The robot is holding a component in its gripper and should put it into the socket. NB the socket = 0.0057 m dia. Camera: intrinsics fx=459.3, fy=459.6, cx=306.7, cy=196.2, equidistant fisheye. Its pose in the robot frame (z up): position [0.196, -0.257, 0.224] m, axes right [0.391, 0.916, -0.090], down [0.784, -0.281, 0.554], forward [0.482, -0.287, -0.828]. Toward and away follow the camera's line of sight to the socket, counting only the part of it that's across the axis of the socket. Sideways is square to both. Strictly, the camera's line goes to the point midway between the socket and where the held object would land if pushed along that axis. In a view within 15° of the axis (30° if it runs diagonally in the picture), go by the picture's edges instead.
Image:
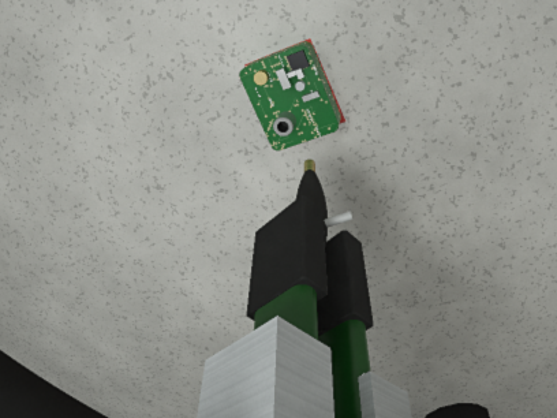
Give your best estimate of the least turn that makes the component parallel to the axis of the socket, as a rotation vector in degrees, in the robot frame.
[5, -11, 1]
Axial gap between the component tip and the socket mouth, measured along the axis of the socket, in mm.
12.3 mm
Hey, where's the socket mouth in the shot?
(282, 127)
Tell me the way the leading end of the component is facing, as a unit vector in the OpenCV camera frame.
[-0.01, -0.58, 0.81]
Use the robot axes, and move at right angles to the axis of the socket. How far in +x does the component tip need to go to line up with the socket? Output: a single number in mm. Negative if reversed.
-17.1
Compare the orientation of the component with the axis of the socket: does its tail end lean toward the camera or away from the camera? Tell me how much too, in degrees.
away, 5°
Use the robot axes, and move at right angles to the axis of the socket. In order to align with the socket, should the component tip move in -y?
yes
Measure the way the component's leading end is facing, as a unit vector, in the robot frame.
[-0.07, -0.08, -0.99]
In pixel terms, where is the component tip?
(309, 163)
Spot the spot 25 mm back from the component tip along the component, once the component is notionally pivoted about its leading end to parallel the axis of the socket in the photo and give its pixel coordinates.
(301, 187)
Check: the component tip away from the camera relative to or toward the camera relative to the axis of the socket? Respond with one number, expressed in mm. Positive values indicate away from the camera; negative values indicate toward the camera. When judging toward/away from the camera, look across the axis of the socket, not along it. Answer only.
6.2
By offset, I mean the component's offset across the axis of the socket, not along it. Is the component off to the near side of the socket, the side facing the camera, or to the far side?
far
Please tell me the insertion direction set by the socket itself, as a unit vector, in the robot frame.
[0.12, 0.00, -0.99]
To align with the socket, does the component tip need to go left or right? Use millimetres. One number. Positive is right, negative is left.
-18.1
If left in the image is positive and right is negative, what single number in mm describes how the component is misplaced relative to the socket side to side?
-18.1 mm
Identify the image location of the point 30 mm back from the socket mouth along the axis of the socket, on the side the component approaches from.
(269, 150)
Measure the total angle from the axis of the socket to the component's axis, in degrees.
12°
